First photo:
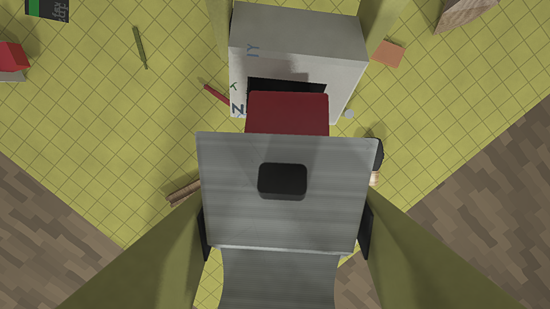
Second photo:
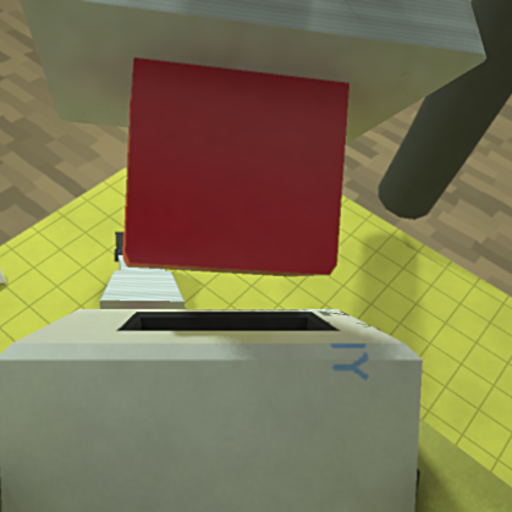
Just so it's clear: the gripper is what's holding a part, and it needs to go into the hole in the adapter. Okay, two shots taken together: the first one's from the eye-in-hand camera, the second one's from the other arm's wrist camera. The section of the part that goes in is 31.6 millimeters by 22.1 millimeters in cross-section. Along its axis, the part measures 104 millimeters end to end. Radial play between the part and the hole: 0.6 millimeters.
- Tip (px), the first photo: (288, 107)
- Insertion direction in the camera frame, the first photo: [0.00, -0.87, 0.50]
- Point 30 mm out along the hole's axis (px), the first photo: (284, 155)
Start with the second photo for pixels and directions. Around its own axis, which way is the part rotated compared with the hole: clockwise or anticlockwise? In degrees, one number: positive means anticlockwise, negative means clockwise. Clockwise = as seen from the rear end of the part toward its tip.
9.1
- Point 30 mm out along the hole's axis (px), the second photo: (226, 144)
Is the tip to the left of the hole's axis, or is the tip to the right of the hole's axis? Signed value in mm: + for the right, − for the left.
-1.1
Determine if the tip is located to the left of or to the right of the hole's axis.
Left
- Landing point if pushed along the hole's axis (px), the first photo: (288, 91)
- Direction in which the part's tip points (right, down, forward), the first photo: [0.06, -0.90, 0.44]
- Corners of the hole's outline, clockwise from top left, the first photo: (249, 78), (324, 85), (311, 117), (247, 112)
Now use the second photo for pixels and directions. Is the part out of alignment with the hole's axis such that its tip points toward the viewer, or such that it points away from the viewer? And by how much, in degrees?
4.6° toward
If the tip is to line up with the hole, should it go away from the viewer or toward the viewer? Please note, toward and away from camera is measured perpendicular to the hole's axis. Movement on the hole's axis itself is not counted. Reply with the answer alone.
Away
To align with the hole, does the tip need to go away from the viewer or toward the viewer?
Away
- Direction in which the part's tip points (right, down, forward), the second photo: [-0.05, 1.00, 0.06]
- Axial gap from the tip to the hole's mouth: 9.0 mm
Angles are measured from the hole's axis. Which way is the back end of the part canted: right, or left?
It's canted right.
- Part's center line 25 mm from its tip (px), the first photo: (285, 158)
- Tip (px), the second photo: (220, 270)
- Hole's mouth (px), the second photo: (226, 320)
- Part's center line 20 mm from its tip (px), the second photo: (226, 147)
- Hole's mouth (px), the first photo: (283, 99)
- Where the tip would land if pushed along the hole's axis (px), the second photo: (219, 324)
